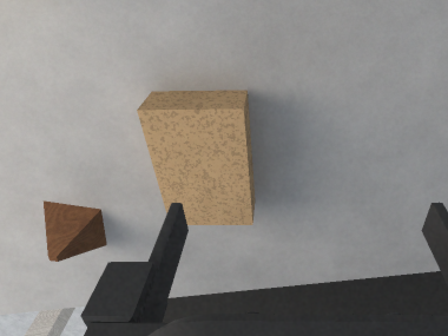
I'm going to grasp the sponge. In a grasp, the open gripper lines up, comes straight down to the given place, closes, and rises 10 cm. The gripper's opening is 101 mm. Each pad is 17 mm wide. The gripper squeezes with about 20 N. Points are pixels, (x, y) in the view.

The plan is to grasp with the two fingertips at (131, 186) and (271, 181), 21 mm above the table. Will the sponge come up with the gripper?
Yes.
